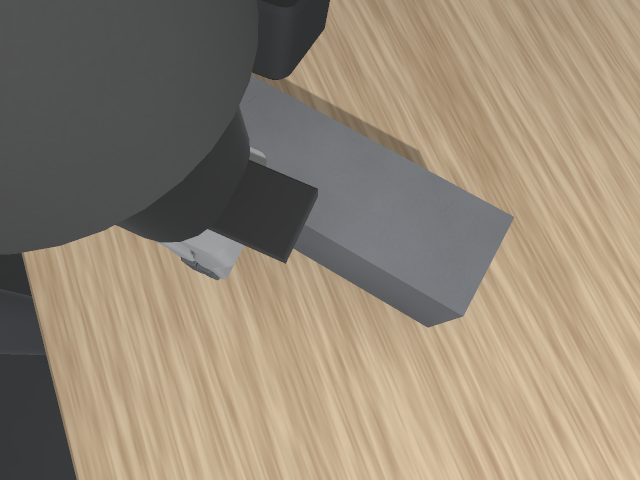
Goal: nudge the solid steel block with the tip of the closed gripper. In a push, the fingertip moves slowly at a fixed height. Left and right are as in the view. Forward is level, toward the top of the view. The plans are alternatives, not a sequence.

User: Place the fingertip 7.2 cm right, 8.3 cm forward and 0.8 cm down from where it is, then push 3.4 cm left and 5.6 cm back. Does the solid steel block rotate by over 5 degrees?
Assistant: Yes.

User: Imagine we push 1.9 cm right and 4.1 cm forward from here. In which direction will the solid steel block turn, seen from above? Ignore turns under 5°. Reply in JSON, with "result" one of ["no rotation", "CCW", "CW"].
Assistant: {"result": "CW"}

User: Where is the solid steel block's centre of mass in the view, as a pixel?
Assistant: [345, 209]

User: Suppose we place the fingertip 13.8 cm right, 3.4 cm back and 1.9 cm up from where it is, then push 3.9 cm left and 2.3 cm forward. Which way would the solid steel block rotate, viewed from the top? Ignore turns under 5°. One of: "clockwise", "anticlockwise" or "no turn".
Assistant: no turn

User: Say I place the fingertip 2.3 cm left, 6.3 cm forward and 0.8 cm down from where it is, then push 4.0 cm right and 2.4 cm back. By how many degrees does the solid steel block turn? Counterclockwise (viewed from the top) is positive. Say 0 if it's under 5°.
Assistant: 0

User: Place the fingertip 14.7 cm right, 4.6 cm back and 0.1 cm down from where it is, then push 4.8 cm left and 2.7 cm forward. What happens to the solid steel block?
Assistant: It slides along with almost no turn.
